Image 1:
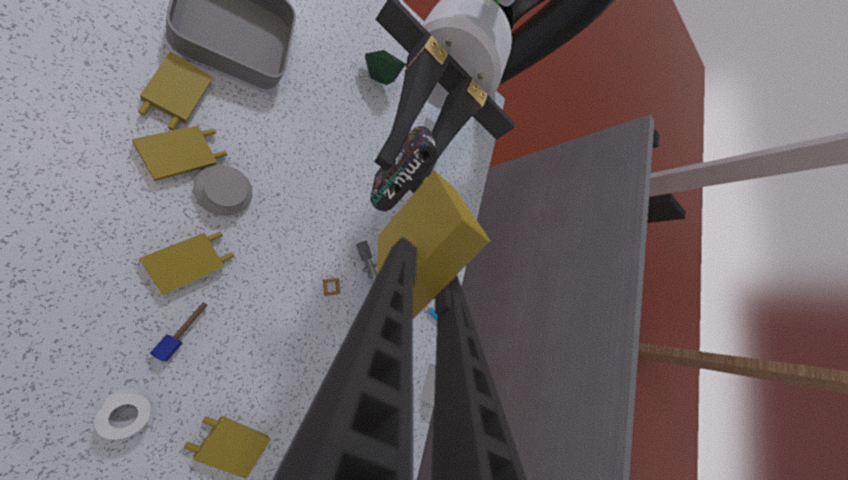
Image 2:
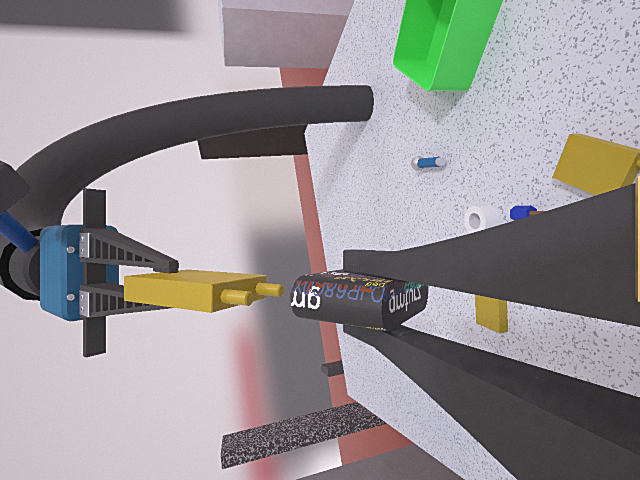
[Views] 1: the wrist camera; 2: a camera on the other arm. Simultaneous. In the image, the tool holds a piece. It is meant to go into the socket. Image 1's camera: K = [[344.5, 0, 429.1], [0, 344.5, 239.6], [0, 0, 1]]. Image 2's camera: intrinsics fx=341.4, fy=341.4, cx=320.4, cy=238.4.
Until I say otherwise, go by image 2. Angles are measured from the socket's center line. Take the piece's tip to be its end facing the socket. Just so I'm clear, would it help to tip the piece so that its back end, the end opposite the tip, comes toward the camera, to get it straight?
No

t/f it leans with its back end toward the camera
true

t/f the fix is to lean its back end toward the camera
false

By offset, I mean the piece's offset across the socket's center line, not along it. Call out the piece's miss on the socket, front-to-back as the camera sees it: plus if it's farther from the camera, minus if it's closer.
+3 mm

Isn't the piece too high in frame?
No
